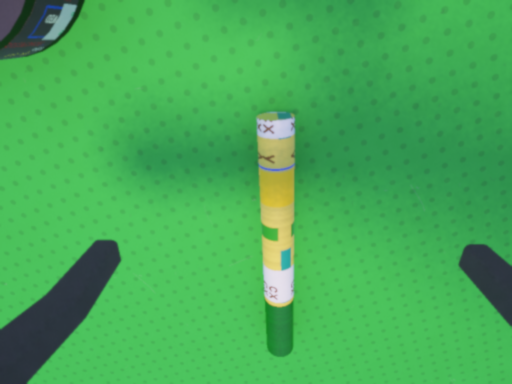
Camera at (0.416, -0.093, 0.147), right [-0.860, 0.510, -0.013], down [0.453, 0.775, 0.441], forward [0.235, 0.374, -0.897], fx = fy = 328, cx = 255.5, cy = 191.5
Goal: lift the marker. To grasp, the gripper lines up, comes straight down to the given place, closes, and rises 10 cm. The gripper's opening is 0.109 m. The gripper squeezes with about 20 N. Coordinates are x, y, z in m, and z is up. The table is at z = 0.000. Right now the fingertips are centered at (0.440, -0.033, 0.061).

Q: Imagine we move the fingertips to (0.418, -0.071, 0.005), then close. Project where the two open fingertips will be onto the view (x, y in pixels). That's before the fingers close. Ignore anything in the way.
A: (153, 85) and (415, 87)

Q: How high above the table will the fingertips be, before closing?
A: 0.005 m

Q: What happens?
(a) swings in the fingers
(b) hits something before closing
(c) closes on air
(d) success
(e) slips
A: c

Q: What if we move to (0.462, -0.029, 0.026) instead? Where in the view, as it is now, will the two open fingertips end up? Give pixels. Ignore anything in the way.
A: (118, 230) and (368, 233)

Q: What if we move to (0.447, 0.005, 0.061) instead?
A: (173, 333) and (470, 337)

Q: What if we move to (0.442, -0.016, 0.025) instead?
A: (173, 231) and (421, 234)

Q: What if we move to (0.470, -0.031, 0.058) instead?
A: (62, 284) and (371, 289)

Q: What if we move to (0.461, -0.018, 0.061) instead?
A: (104, 307) and (413, 311)

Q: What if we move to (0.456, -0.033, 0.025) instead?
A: (124, 216) and (378, 219)

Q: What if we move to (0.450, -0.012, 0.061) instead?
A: (139, 306) and (450, 310)
